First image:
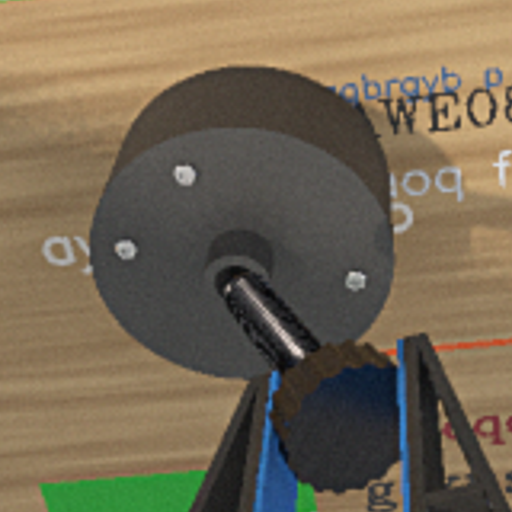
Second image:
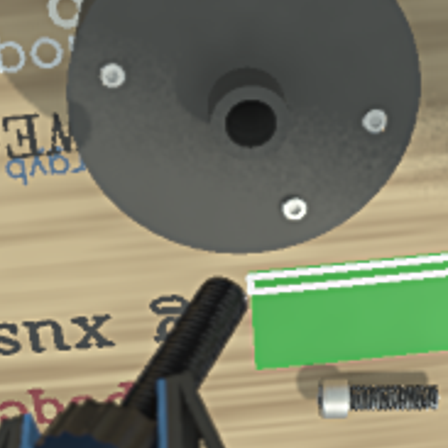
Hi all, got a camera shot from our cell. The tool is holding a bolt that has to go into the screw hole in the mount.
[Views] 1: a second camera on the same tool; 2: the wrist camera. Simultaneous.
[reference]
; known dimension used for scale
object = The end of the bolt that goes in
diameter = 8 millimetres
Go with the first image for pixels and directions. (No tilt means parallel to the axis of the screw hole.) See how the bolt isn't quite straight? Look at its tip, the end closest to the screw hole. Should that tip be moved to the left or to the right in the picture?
Right
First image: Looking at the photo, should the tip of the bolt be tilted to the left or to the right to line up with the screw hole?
To the right.
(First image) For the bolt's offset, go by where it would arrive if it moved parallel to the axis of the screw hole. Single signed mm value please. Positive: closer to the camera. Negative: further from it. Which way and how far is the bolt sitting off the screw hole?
18
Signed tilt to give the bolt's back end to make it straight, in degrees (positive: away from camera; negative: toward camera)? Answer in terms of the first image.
+14°
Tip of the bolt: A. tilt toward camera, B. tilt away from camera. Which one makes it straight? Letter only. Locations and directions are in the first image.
A
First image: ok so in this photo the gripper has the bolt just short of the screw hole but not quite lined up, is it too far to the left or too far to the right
too far to the right
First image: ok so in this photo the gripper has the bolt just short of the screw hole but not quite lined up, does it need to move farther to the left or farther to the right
farther to the left
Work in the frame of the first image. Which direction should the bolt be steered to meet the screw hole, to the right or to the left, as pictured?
It should be steered to the left.
